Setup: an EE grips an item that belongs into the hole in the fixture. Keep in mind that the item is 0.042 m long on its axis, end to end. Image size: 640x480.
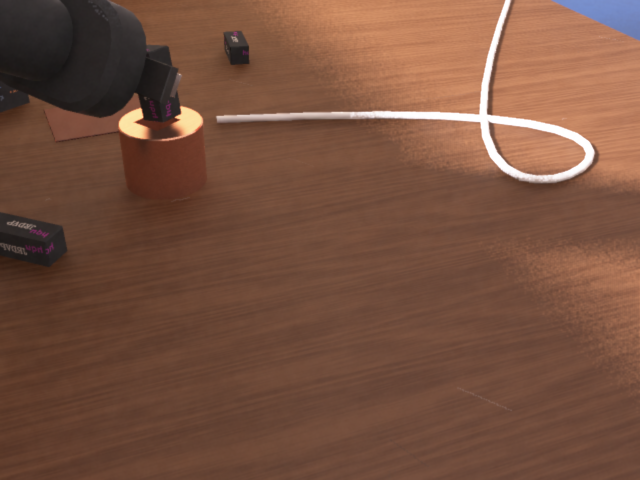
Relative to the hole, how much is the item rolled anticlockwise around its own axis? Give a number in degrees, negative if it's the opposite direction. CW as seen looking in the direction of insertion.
2
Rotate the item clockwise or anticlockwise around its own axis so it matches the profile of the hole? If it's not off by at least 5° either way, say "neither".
neither
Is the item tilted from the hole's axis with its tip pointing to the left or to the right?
right
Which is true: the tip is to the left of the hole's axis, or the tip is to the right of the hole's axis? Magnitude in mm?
right, 4 mm
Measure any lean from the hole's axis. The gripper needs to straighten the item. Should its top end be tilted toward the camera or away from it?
toward
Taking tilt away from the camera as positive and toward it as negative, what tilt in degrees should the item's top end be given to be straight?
-8°
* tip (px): [162, 117]
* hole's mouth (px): [157, 120]
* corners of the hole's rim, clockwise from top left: [133, 122], [157, 111], [181, 119], [157, 131]
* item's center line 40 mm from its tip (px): [149, 51]
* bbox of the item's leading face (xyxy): [145, 112, 180, 122]
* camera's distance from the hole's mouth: 46.3 cm
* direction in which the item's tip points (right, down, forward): [0.10, 0.88, 0.46]
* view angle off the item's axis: 74°
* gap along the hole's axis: 4 mm
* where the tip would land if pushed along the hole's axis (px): [163, 122]
